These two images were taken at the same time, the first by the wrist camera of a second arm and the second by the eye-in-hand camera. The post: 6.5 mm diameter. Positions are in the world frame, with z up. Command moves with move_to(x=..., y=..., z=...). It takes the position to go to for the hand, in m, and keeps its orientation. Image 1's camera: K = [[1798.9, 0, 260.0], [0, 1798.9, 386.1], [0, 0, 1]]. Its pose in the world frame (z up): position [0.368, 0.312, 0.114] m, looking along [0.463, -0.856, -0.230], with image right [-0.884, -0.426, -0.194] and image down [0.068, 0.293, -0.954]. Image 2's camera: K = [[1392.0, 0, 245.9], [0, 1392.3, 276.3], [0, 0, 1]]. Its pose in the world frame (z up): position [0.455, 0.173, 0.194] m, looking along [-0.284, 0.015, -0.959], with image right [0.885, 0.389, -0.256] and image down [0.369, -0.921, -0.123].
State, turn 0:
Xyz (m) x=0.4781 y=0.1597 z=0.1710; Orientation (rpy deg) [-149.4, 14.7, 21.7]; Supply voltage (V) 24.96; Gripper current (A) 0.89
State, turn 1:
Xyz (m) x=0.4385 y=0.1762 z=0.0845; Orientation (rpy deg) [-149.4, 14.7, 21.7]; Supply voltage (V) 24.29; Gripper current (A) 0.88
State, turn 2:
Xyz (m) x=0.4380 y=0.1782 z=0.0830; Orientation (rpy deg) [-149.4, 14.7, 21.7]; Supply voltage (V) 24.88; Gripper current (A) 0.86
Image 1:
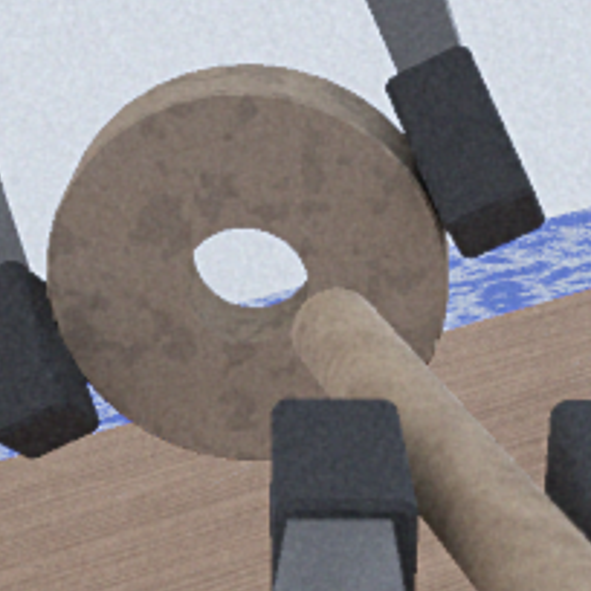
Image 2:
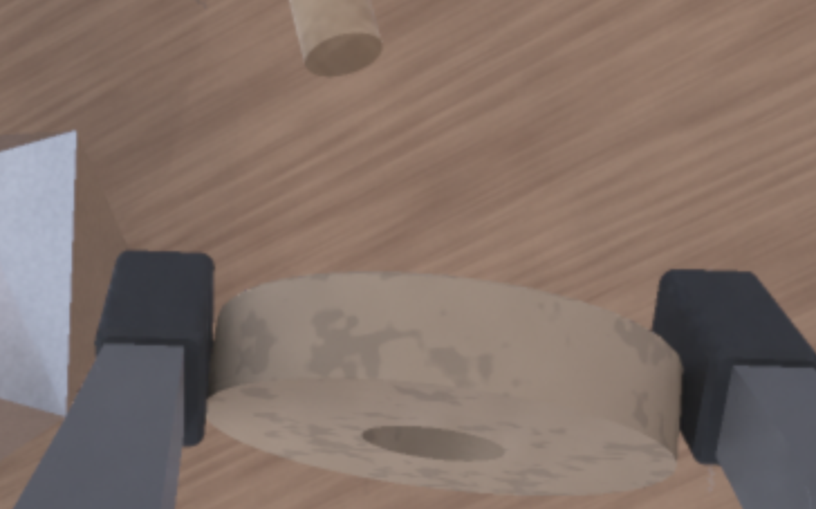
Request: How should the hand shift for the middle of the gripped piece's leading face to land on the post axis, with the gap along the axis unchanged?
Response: move_to(x=0.4364, y=0.1782, z=0.0878)

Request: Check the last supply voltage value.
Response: 24.88 V
